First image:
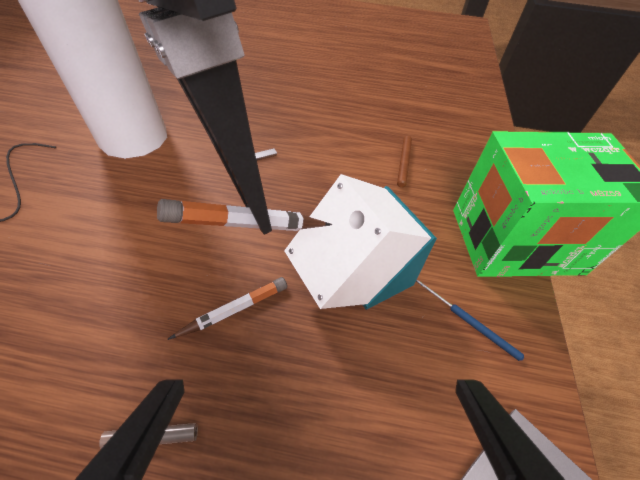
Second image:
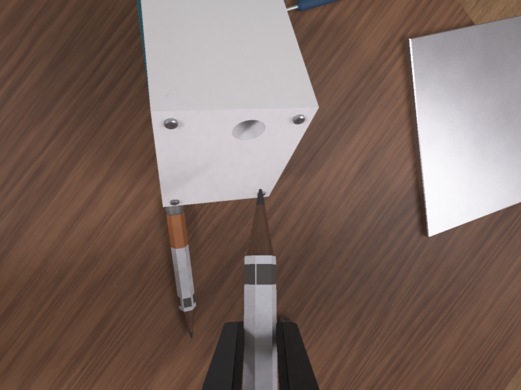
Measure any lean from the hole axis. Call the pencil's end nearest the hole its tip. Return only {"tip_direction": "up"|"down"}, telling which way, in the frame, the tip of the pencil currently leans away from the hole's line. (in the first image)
{"tip_direction": "up"}
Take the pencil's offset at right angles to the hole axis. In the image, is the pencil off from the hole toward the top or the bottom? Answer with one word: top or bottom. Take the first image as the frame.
bottom
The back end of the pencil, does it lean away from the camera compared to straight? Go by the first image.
Yes
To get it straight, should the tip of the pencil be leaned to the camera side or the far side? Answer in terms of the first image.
Lean it 14° to the far side.
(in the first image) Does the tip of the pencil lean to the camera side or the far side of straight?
It leans to the camera side, by 14°.
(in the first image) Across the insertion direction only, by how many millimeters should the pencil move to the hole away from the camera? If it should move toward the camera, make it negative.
-2.2 mm
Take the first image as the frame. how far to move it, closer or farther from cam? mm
closer, 2.2 mm
